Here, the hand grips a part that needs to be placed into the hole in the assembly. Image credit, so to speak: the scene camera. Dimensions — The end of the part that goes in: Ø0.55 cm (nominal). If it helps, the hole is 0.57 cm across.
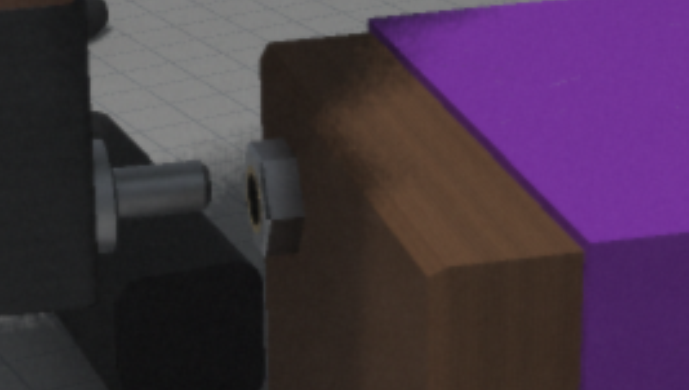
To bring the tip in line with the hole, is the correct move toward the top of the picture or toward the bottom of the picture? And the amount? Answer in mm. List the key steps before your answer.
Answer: Tip at (208, 184), hole at (253, 199)
Gap along the axis ≈ 4.9 mm
Pushed straight in, it lands at (252, 179)
Its miss has a component of 19.8 px toward the top of the picture
Scale that way ≈ 9.35 px/mm
Offset = 19.8 / 9.35 = 2.1 mm
Final answer: Down, 2.1 mm
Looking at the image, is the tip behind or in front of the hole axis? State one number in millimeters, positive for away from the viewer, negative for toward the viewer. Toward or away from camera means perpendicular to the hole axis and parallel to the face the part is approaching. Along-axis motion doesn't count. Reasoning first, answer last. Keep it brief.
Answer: Tip at (208, 184), hole at (253, 199)
Gap along the axis ≈ 4.9 mm
Pushed straight in, it lands at (252, 179)
Its miss has a component of 0.9 px toward the viewer
Scale that way ≈ 1.83 px/mm
Offset = 0.9 / 1.83 = 0.5 mm
Final answer: -0.5
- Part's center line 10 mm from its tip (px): (115, 194)
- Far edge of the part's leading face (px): (205, 184)
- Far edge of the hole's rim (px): (248, 199)
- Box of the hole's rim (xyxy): [248, 172, 259, 225]
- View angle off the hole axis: 79°
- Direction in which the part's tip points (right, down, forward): [0.99, -0.11, 0.10]
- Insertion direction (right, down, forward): [0.99, -0.11, 0.10]
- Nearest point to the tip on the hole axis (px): (209, 204)
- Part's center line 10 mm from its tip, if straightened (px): (115, 194)
